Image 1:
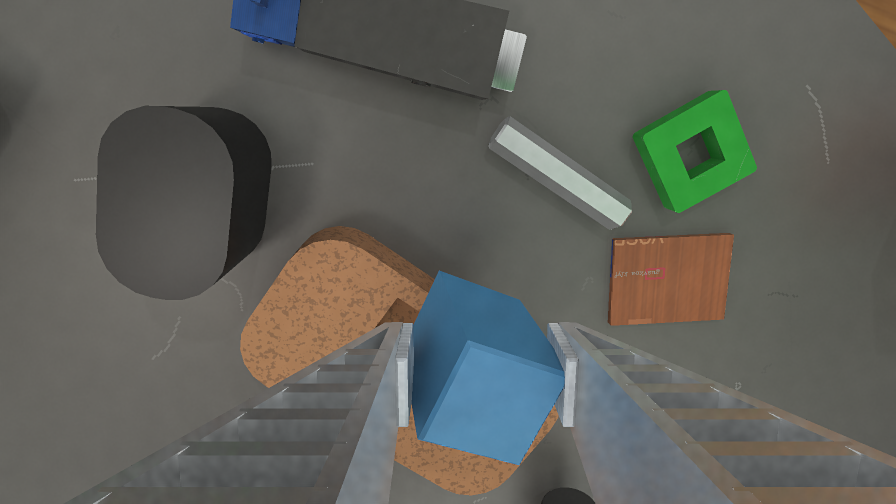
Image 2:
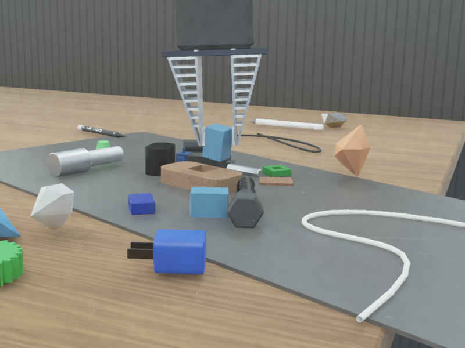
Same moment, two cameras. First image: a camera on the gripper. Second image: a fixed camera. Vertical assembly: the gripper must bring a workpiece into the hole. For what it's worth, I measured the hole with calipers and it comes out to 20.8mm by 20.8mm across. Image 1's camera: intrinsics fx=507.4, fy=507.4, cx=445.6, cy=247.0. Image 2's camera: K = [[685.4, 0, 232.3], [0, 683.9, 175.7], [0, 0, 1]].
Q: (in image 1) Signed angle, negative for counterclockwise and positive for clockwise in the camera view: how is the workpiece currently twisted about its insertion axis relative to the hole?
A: -12°

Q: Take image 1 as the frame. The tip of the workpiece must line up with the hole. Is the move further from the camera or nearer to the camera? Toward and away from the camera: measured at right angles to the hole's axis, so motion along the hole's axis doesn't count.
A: Further

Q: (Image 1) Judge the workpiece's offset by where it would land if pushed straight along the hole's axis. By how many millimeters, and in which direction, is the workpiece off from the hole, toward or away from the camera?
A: 10.7 mm toward the camera

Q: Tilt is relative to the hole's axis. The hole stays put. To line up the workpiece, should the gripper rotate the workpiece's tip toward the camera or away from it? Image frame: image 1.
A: Rotate the tip 5° away from the camera.

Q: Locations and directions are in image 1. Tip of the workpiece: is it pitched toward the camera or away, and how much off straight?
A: Toward, 5°

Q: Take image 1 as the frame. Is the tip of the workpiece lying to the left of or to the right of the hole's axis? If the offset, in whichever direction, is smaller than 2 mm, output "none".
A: Right

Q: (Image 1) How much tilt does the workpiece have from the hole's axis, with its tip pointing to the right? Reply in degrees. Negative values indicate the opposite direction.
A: -6

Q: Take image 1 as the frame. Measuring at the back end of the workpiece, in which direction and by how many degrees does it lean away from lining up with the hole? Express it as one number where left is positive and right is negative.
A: -6°

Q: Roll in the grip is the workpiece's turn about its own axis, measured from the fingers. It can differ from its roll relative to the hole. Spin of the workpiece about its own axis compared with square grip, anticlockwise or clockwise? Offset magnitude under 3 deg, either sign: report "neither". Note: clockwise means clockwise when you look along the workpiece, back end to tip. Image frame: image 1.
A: Clockwise
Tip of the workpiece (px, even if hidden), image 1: (460, 322)
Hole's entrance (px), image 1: (408, 353)
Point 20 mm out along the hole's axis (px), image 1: (406, 398)
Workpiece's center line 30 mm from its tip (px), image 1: (495, 407)
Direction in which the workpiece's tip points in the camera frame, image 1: [-0.17, -0.34, 0.93]
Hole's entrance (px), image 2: (202, 168)
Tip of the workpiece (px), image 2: (216, 157)
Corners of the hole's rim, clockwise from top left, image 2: (186, 168), (201, 165), (217, 168), (203, 172)
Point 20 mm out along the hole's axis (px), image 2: (202, 147)
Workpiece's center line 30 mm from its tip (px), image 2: (219, 127)
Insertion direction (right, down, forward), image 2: [-0.02, 0.97, 0.24]
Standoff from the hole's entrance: 8.6 mm
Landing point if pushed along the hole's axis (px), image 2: (215, 166)
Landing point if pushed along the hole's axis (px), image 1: (457, 308)

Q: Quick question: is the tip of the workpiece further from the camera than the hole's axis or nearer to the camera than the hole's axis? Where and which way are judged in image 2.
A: Further

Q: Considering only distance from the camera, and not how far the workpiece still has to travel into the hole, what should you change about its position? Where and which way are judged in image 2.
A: Move it closer to the camera
